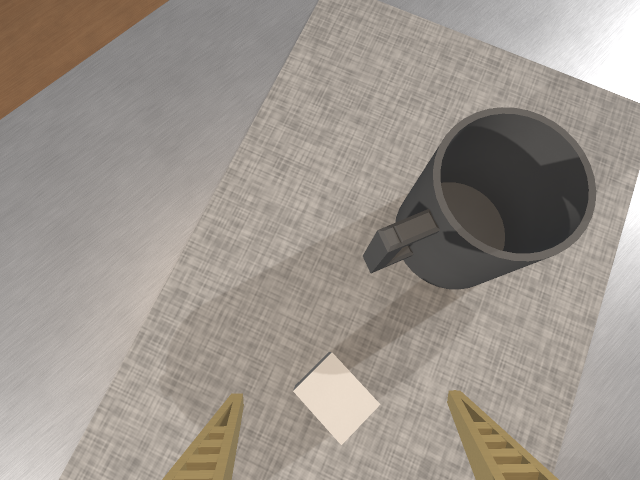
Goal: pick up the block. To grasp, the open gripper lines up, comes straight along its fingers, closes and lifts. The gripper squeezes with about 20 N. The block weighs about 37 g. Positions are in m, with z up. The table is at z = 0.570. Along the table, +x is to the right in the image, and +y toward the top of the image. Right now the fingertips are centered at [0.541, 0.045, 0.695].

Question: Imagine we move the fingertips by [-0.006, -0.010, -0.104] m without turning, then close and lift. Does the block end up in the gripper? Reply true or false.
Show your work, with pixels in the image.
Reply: Open fingertips: [258, 398] and [382, 396]
Their height above the table: 0.021 m
Way in: clear.
The fingers overlap it by 0.023 m from their tips.
Width at the pads: 0.040 m
Once gripped, the pads press on it about 10° from head-on.
Weight: about 37 g
Center of mass: [334, 394]
The pads can hold that.
Answer: true
